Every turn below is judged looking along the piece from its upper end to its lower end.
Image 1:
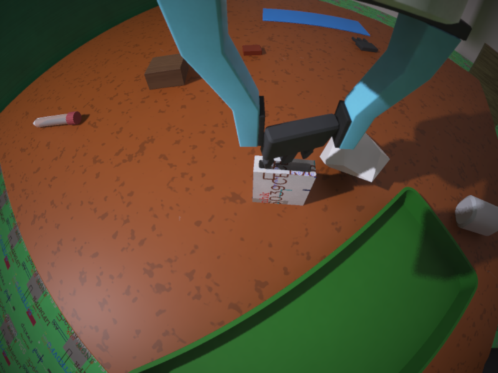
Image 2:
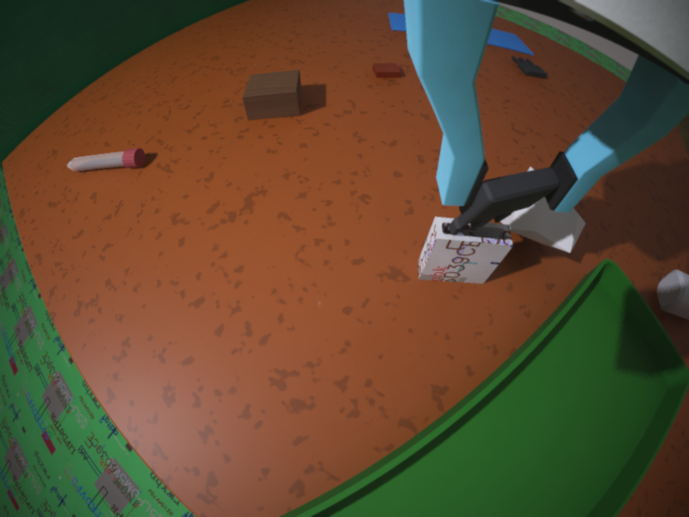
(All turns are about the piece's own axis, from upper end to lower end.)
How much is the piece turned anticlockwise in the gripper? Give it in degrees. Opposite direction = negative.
+16.4
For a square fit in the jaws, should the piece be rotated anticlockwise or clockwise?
clockwise
